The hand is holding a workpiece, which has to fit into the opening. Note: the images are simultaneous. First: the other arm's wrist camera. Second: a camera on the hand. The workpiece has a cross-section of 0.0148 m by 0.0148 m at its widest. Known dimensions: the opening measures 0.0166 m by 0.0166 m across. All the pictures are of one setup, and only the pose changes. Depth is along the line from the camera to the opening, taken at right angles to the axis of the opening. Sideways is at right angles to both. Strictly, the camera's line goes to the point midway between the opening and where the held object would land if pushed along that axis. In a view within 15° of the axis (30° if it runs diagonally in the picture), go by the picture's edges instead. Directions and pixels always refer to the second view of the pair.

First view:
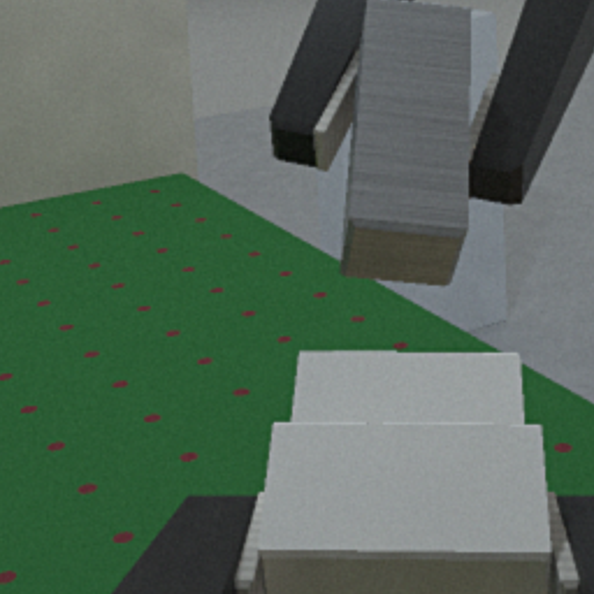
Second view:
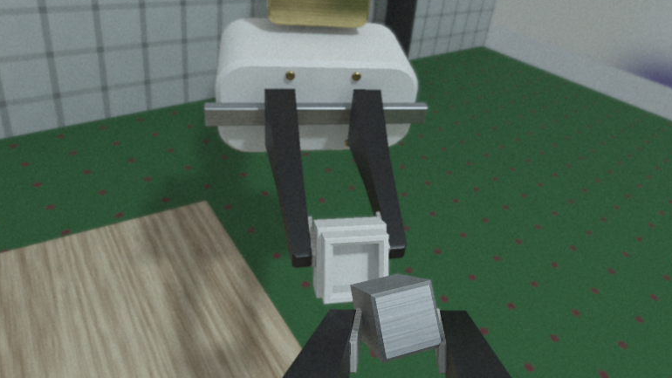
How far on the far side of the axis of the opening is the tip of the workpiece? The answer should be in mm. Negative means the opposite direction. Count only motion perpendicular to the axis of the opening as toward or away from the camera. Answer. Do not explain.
3
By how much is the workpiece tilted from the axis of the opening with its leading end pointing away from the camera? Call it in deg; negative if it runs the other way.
15
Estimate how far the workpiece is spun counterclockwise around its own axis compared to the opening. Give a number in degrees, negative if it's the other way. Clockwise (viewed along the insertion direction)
8
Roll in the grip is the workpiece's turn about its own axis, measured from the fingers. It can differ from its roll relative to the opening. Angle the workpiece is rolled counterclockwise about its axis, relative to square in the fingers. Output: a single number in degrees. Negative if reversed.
12
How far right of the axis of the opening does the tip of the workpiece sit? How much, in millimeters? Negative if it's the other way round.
0
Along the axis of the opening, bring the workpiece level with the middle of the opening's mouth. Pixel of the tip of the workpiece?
(361, 275)

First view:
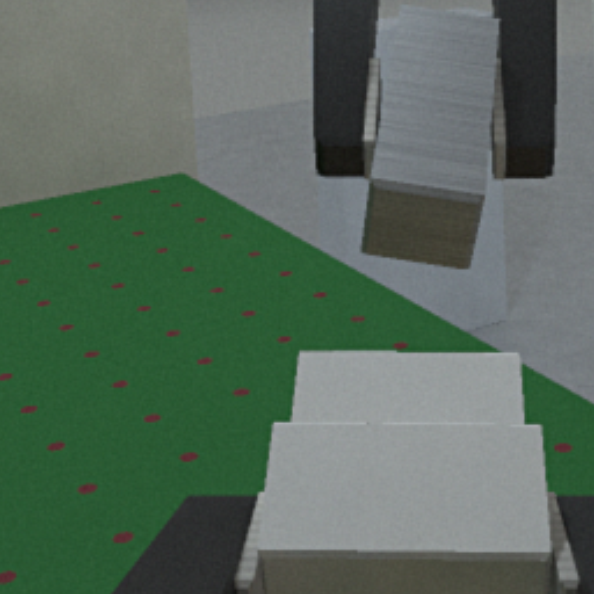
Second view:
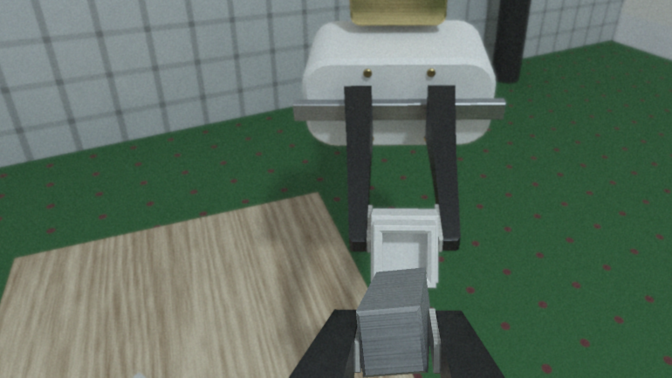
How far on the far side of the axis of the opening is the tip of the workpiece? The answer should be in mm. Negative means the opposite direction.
2
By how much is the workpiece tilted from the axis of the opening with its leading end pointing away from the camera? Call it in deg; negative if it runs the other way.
4
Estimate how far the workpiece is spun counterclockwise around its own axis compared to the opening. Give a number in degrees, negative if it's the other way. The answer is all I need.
7
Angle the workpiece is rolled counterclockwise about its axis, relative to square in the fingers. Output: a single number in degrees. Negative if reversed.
7
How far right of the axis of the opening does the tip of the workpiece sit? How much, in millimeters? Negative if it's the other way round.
-1
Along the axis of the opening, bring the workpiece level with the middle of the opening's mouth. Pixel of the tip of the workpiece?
(403, 262)

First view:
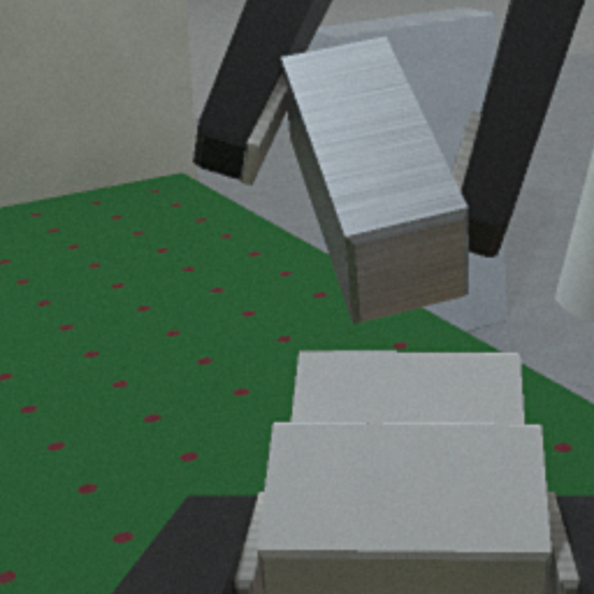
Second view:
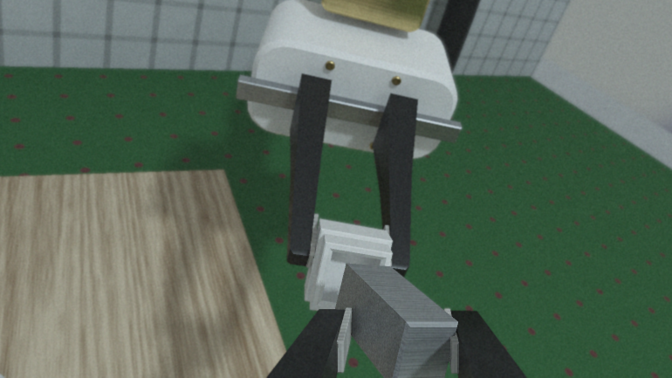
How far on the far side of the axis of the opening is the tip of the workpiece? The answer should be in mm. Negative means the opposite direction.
-4
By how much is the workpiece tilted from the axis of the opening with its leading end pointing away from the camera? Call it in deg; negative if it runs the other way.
-8
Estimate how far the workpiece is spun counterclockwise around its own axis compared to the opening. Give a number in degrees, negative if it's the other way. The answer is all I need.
-1
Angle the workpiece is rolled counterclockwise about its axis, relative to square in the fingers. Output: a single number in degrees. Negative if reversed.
-15
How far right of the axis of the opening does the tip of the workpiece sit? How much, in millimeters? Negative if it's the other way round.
2
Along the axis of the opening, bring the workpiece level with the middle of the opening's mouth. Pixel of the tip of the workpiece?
(355, 267)
